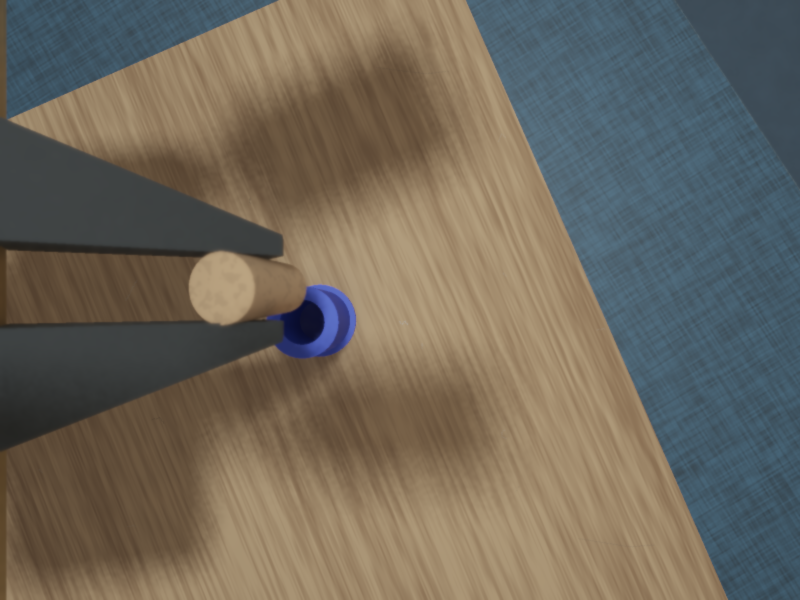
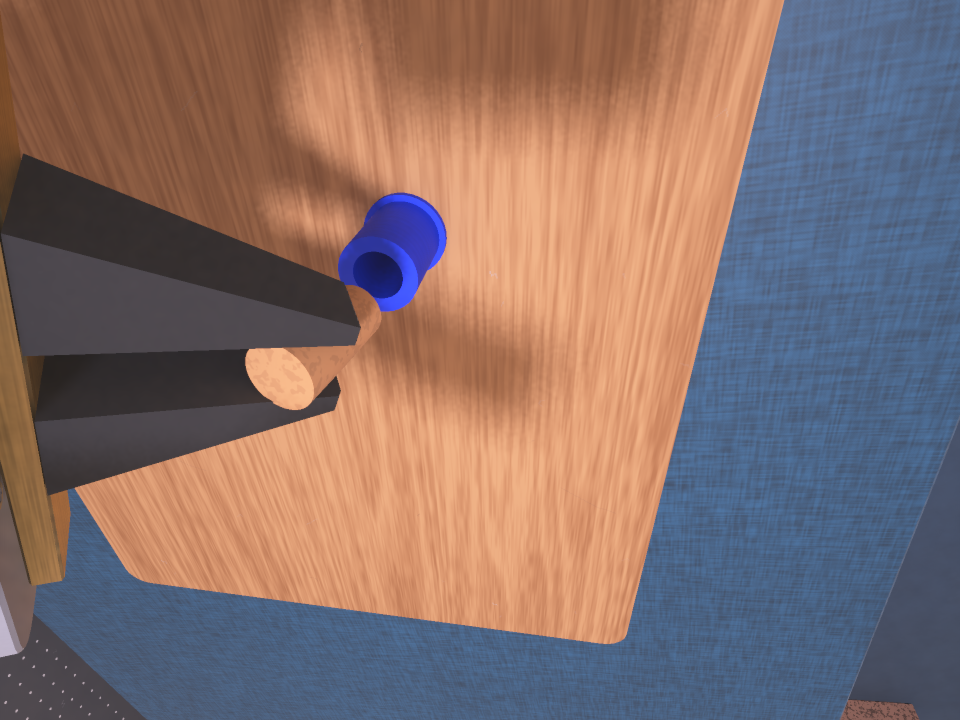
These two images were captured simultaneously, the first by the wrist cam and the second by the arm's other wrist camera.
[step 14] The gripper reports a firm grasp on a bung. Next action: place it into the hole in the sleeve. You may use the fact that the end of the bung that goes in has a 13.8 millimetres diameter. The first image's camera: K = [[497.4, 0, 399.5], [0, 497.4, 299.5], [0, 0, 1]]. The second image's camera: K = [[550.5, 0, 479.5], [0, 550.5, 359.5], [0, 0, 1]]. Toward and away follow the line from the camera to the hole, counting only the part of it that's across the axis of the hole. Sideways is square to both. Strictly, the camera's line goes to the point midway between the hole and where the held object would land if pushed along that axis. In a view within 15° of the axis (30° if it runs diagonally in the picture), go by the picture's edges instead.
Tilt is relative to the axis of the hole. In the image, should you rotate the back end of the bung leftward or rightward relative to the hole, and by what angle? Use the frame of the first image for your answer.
Rightward, 11°

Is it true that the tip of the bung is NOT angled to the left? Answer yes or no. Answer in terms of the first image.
yes

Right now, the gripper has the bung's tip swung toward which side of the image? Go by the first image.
Right

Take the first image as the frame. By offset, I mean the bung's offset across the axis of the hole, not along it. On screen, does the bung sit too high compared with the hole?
Yes

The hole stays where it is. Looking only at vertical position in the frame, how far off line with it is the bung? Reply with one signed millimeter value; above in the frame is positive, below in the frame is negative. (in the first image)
+9.3 mm

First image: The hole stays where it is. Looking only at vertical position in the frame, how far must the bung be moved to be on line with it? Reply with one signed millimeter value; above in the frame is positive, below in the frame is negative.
-9.3 mm

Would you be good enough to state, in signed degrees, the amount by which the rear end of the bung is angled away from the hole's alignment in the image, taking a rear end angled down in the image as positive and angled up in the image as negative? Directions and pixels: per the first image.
+3°

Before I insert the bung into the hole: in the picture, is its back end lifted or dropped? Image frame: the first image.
Dropped

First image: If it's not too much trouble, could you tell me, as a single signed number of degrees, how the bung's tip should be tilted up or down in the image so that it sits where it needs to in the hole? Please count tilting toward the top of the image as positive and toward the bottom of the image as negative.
-3°

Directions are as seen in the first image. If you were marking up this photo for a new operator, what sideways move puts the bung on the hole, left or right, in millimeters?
Left, 2.6 mm

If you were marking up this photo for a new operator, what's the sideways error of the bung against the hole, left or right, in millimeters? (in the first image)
Right, 2.6 mm

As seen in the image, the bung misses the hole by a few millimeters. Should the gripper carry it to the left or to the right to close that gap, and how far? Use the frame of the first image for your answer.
To the left, 2.6 mm
